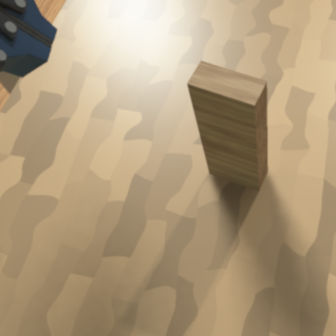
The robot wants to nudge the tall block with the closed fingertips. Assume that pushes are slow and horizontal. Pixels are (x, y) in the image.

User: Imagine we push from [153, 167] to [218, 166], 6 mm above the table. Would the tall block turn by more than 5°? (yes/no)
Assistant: no
